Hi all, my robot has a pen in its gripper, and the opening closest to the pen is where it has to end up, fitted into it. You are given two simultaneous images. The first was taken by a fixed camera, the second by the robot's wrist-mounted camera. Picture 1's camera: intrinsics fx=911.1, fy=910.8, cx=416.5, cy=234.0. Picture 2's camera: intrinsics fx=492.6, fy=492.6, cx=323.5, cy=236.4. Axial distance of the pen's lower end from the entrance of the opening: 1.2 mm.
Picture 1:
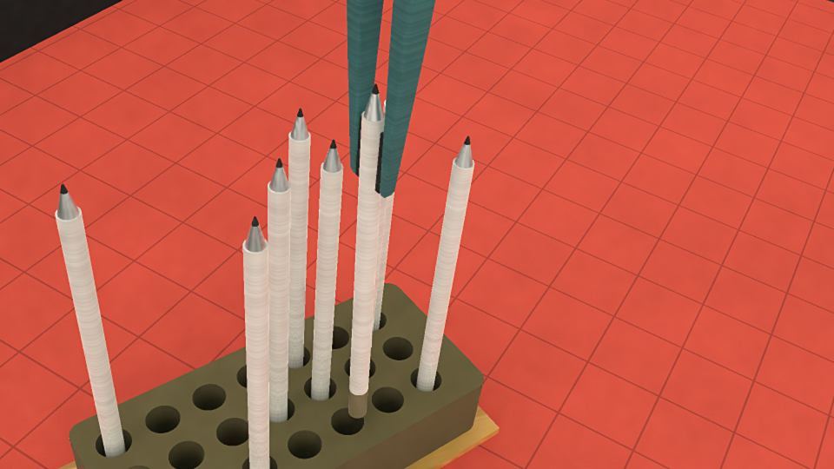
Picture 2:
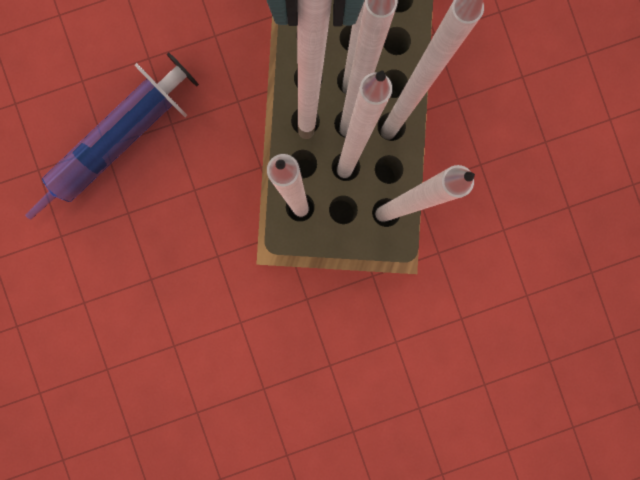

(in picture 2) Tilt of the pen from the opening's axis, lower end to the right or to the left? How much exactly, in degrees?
left, 2 degrees
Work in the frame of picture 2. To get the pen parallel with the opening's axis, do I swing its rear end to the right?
no
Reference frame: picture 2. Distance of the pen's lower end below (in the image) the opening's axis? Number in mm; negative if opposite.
5
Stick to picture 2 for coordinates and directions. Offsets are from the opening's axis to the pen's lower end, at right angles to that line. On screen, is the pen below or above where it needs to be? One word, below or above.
below
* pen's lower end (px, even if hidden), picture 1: (357, 412)
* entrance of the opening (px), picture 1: (347, 421)
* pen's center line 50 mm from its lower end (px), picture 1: (362, 324)
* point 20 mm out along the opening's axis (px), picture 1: (350, 389)
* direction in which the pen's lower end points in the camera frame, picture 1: [-0.08, 0.76, 0.65]
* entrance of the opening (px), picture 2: (305, 120)
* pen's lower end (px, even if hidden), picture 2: (306, 131)
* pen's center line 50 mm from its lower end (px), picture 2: (308, 98)
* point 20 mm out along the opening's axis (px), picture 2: (304, 109)
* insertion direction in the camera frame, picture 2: [-0.01, 0.01, 1.00]
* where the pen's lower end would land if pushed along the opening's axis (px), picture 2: (306, 132)
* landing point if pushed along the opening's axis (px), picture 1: (357, 414)
